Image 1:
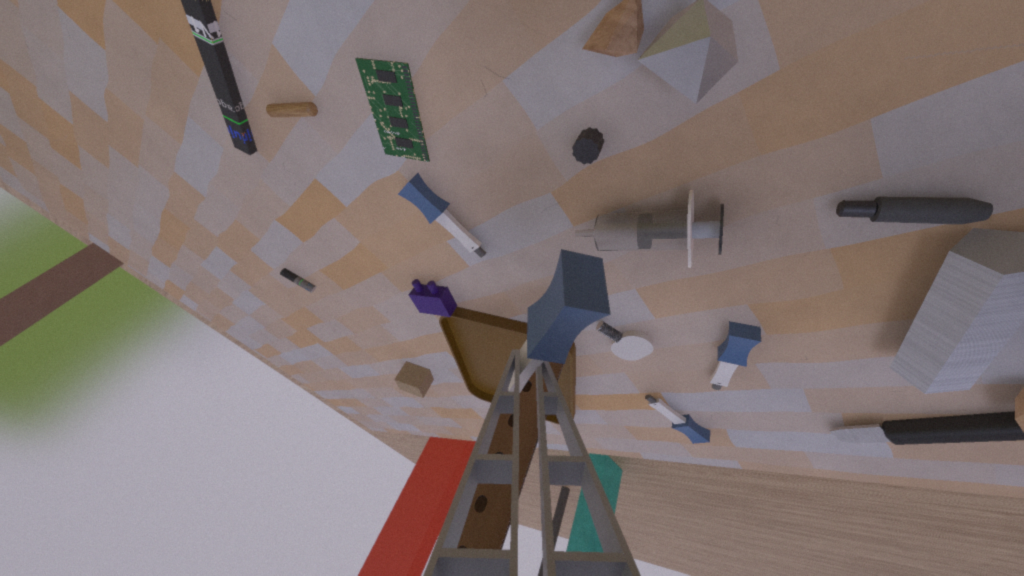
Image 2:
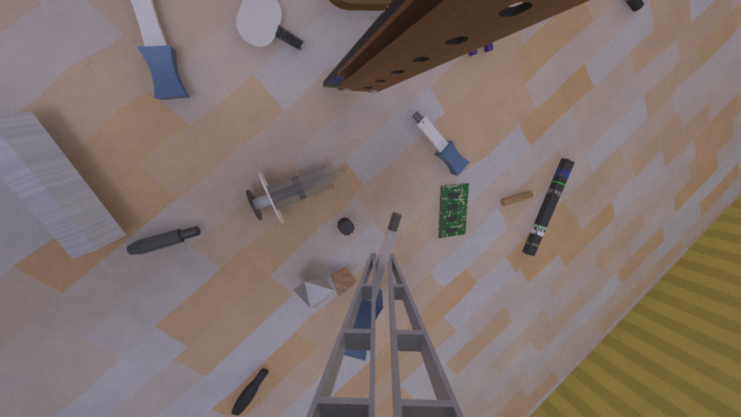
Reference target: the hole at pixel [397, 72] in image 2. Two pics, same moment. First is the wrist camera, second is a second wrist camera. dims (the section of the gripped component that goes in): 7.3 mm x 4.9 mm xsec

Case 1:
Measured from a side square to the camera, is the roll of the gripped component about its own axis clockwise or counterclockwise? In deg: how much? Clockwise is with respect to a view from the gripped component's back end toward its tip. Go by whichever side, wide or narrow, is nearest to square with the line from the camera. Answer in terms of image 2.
Unclear from this view: somewhere between 22.0° clockwise and 11.0° counterclockwise. I'd look again from closer, or from another side.
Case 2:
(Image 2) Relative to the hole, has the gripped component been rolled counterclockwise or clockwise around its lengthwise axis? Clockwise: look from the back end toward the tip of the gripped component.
Counterclockwise
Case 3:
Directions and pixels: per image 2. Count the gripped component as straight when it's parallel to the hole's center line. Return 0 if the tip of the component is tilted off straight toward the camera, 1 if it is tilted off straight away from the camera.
1
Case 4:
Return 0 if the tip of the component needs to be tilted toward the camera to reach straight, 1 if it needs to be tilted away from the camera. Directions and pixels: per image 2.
0
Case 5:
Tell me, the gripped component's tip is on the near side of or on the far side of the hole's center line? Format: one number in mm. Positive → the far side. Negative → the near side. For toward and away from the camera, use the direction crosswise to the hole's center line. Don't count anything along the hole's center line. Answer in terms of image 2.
-11.1
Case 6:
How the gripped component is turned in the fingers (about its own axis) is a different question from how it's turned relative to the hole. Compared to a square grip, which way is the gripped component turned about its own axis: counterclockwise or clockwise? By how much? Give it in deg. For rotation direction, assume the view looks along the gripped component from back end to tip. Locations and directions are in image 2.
Clockwise, 0.7°
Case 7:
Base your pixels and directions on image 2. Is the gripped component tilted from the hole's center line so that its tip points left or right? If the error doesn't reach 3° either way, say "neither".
Right
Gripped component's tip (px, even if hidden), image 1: [509, 384]
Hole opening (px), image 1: [513, 420]
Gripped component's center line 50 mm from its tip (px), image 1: [547, 331]
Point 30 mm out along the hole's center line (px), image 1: [512, 398]
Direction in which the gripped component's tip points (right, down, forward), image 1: [-0.27, 0.56, 0.78]
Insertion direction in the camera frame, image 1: [0.01, 0.66, 0.75]
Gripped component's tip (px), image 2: [397, 213]
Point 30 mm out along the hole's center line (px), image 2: [395, 135]
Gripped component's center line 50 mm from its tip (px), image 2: [369, 299]
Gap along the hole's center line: 69.2 mm
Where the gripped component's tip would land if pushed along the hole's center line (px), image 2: [401, 66]
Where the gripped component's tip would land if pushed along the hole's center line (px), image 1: [511, 439]
